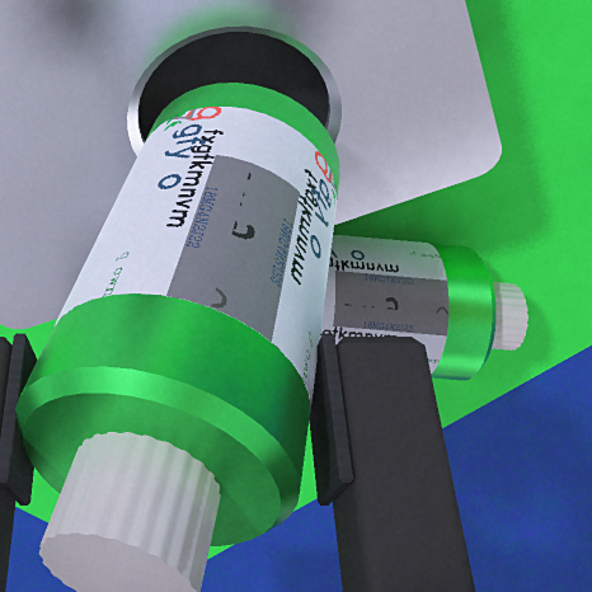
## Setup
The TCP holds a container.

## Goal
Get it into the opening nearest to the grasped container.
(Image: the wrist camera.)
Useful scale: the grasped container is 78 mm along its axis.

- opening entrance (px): (234, 123)
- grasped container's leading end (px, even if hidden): (242, 160)
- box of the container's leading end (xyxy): [160, 87, 329, 224]
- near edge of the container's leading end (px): (234, 86)
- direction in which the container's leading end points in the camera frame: [0.25, -0.60, 0.76]
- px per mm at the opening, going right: 5.0
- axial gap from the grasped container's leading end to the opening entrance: 10.3 mm
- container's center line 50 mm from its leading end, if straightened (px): (270, 378)
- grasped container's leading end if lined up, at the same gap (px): (237, 153)
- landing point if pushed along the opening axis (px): (239, 130)
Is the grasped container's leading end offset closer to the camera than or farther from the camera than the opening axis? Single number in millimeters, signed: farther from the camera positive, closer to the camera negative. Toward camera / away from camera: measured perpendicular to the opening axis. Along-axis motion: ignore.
1.7
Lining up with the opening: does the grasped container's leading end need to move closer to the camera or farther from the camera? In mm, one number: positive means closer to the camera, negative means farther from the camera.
1.7
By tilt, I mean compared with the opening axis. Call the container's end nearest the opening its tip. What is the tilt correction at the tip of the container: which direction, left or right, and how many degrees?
Left, 15°
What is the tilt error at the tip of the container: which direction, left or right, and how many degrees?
Right, 15°
